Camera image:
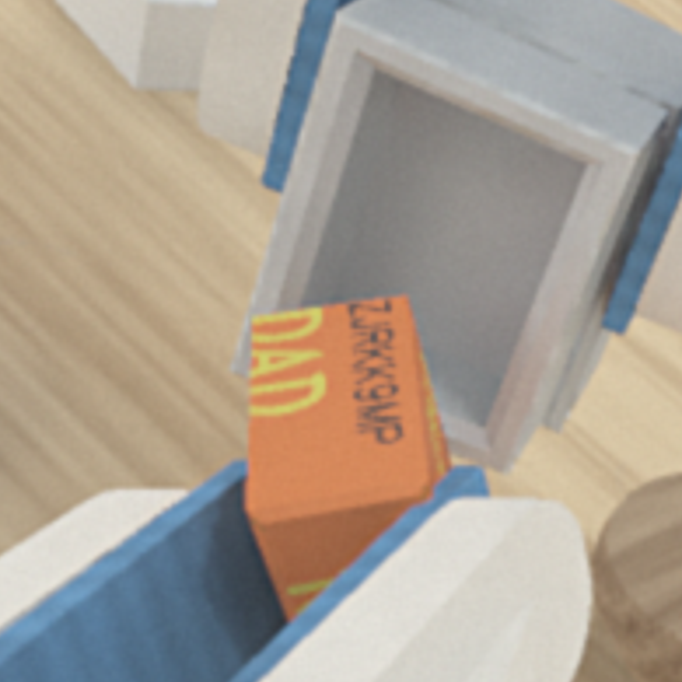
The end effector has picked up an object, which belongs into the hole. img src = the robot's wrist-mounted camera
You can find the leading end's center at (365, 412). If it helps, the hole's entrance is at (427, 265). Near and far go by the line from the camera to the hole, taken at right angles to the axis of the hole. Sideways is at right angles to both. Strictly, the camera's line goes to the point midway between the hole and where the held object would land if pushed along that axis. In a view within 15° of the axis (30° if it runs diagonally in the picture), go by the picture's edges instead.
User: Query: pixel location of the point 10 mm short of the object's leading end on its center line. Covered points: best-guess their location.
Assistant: (371, 499)
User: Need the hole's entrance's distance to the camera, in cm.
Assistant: 11.7 cm
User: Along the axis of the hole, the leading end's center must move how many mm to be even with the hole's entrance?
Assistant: 6 mm
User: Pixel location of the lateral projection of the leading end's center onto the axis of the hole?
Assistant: (395, 300)
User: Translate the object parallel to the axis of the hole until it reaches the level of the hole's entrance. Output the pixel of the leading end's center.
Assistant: (397, 373)
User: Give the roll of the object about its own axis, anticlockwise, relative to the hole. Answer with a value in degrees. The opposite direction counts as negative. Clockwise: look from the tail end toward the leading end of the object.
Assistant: 26
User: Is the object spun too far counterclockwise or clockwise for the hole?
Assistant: Counterclockwise
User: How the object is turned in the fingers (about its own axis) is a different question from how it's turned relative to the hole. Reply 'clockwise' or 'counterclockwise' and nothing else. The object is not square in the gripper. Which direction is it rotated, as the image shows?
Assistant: clockwise
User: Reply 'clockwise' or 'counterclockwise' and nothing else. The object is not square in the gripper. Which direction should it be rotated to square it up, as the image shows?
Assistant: counterclockwise
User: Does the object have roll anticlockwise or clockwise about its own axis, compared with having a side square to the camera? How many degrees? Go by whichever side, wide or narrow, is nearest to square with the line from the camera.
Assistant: anticlockwise, 10°
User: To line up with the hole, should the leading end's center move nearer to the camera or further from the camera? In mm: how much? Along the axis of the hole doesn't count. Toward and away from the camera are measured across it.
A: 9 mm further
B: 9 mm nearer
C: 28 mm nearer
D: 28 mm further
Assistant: B
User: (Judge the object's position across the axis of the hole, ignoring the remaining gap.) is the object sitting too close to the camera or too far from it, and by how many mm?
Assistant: too far from the camera, 9 mm
